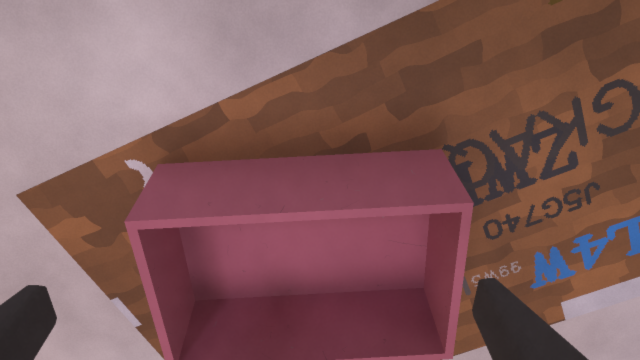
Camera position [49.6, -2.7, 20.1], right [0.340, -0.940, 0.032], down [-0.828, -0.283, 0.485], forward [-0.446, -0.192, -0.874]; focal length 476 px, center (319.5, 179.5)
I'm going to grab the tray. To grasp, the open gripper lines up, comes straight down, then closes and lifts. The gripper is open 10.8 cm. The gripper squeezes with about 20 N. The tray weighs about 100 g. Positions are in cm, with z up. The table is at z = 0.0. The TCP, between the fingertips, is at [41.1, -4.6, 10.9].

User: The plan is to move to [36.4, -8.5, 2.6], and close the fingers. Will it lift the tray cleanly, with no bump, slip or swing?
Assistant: No

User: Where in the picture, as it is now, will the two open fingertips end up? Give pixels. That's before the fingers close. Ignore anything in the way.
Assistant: [211, 268] and [441, 265]

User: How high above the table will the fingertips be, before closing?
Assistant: 2.6 cm
